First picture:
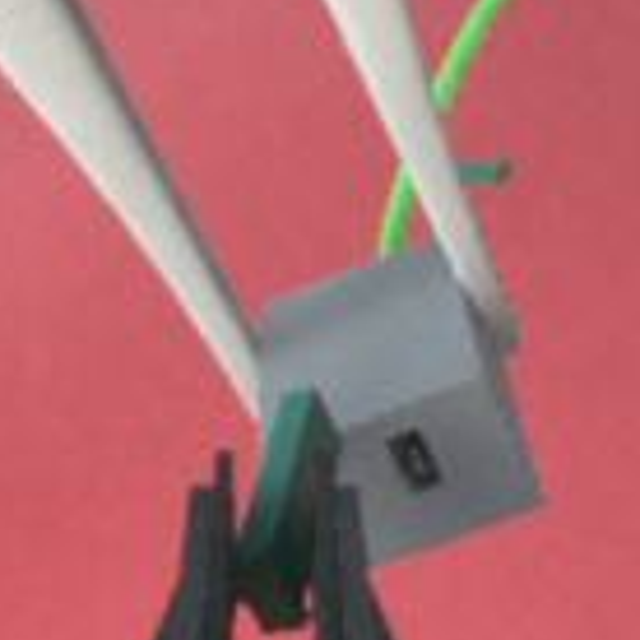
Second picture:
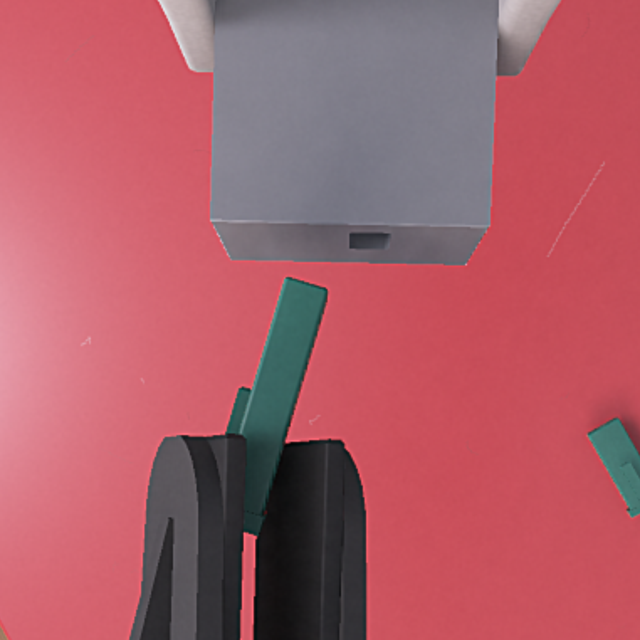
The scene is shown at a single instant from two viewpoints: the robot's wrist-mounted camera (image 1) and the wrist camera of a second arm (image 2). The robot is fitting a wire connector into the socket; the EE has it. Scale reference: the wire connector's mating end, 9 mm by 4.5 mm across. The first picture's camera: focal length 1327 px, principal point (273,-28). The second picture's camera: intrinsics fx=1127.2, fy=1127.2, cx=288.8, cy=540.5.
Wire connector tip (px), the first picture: (313,417)
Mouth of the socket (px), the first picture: (415,462)
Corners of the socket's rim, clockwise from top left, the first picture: (383,441), (418,427), (446,482), (412,495)
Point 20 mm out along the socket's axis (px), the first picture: (434,582)
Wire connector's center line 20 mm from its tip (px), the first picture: (275,555)
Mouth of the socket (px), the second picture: (369,241)
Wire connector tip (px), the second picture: (307,288)
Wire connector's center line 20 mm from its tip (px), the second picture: (250,479)
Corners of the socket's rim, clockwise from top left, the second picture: (349,232), (392,233), (388,249), (348,248)
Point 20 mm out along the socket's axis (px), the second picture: (363,415)
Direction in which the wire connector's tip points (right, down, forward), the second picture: [0.29, -0.95, -0.07]
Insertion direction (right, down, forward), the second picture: [0.03, -1.00, -0.06]
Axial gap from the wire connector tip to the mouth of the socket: 8.4 mm
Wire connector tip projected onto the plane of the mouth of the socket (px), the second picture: (309,204)
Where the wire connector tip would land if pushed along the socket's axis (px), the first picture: (311,374)
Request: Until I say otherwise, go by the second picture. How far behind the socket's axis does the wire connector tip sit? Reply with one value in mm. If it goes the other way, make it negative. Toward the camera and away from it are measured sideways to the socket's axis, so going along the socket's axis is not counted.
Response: -17.4
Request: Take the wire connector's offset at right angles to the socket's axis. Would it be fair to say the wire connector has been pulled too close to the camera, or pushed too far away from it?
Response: pulled
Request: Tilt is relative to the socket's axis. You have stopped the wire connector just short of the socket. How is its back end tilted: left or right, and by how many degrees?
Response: Left, 15.0°
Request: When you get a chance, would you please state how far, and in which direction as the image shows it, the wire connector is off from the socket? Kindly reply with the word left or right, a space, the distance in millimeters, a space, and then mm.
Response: left 6.5 mm
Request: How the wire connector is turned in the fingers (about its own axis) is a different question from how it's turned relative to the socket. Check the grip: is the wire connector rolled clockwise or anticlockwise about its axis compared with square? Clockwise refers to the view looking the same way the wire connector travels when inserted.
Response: Anticlockwise
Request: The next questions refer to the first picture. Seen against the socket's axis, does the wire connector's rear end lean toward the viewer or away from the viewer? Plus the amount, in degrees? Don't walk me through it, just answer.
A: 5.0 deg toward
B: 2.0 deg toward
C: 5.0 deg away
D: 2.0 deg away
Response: C
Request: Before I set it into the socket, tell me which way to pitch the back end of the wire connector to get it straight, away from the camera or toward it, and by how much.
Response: Toward the camera by 5.0°
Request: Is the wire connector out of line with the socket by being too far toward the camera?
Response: Yes
